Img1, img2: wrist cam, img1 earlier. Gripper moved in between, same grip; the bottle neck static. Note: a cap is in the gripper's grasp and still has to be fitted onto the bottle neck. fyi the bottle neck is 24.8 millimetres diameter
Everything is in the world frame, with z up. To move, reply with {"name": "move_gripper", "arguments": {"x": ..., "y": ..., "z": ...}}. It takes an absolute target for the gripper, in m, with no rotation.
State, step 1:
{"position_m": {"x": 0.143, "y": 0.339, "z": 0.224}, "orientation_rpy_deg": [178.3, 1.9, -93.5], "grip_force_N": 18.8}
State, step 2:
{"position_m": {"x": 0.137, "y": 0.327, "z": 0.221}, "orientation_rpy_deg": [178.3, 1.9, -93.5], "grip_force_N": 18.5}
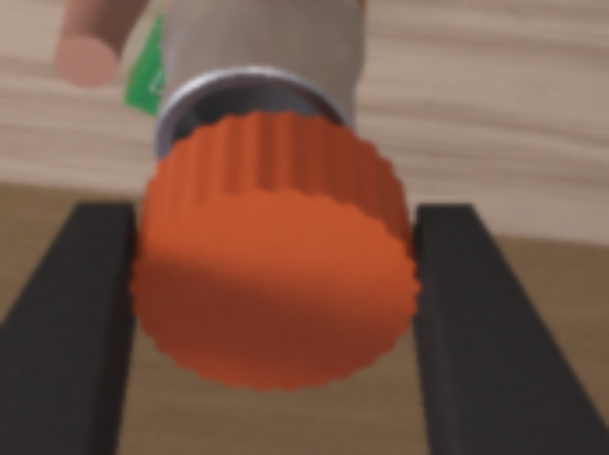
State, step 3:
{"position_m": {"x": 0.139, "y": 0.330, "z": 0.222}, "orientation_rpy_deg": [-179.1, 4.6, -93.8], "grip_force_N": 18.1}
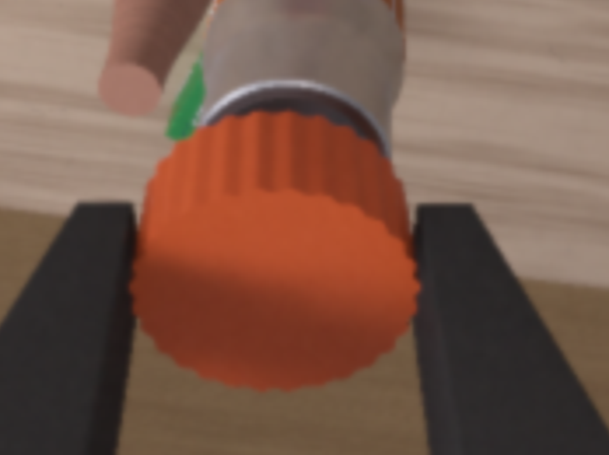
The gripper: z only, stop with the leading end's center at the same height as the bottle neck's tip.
{"name": "move_gripper", "arguments": {"x": 0.139, "y": 0.330, "z": 0.213}}
